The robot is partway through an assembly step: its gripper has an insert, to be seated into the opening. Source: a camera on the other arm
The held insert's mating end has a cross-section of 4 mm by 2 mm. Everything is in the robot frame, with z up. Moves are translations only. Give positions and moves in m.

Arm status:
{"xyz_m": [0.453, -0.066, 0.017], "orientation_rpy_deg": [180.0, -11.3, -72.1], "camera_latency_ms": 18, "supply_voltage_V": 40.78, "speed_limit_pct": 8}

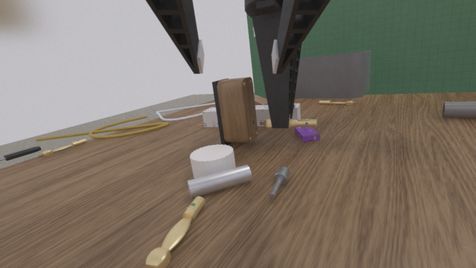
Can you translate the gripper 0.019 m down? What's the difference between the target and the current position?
[0.000, 0.000, -0.019]
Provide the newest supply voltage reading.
40.78 V
